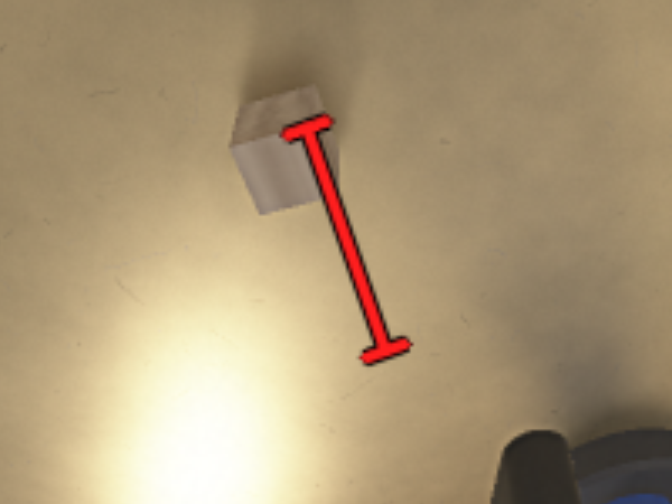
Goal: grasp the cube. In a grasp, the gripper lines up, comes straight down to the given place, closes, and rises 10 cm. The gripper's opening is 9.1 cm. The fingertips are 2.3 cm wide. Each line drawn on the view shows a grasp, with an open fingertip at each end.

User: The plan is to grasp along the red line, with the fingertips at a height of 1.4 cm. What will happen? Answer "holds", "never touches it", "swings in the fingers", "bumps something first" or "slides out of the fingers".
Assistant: bumps something first
